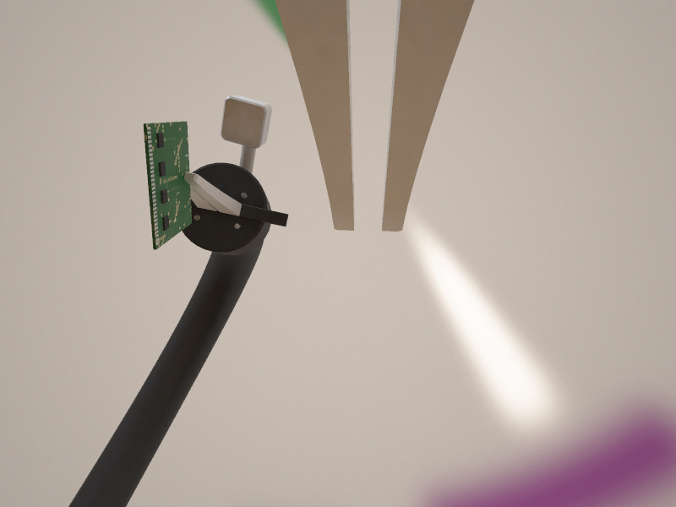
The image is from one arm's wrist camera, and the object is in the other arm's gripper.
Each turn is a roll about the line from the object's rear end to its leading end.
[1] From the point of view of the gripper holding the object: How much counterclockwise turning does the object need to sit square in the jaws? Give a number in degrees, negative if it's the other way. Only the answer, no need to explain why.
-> 9
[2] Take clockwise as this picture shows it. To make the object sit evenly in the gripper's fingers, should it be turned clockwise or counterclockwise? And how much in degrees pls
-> 9° clockwise
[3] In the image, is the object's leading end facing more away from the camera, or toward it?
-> Toward
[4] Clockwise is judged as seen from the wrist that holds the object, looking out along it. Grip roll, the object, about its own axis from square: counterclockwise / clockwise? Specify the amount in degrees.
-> 9° clockwise
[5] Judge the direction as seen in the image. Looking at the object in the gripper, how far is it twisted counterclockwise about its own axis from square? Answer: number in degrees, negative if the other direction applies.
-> 9
